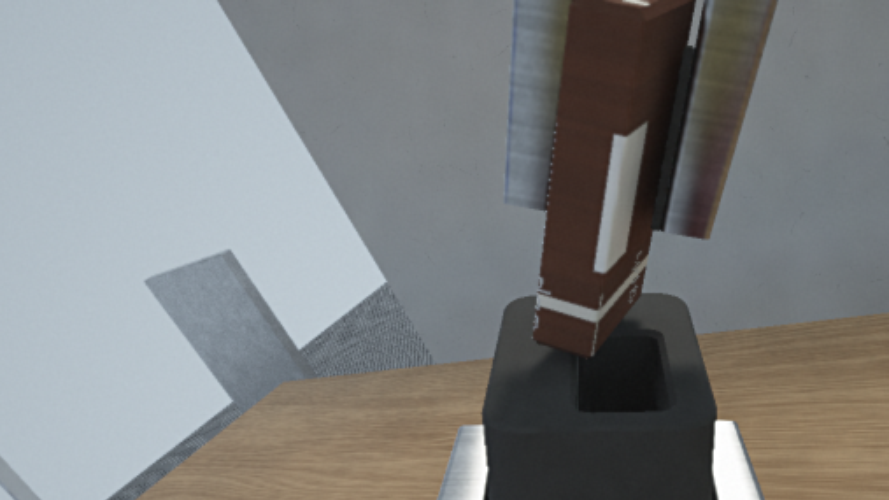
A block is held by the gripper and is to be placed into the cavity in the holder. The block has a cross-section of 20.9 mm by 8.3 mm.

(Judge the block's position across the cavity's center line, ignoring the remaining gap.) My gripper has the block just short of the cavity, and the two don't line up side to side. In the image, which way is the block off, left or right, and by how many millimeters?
Left, 4.1 mm
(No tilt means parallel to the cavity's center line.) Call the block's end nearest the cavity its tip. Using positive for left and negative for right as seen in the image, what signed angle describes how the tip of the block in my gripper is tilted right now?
8.7°
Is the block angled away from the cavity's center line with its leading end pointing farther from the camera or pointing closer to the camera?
farther
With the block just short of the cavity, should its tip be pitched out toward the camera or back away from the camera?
Out toward the camera
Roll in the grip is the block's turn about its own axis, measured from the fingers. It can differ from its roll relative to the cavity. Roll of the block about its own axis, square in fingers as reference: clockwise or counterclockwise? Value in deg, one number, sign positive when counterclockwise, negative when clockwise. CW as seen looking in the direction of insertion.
-12.9
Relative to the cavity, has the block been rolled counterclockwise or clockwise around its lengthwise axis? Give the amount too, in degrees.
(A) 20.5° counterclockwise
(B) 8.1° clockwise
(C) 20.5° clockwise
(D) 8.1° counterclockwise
C
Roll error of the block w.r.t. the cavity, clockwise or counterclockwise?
clockwise
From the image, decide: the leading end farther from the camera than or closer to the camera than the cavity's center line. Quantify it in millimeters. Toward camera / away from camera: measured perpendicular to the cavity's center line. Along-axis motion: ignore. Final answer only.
10.2 mm farther
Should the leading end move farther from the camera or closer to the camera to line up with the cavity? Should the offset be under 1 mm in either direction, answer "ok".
closer
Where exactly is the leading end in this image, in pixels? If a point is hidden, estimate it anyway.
[588, 321]
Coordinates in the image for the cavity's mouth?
[620, 366]
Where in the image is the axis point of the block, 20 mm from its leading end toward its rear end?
[610, 177]
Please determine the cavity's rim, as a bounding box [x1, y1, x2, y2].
[575, 330, 672, 410]
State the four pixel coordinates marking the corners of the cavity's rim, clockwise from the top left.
[577, 332], [657, 330], [672, 408], [575, 410]
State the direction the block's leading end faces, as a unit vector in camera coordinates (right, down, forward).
[-0.13, 0.80, 0.58]
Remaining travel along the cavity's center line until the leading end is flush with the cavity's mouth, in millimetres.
2.1 mm
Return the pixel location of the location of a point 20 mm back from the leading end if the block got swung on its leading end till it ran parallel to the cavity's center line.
[586, 171]
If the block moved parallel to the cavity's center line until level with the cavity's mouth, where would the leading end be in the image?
[589, 336]
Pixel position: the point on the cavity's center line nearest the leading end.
[620, 351]
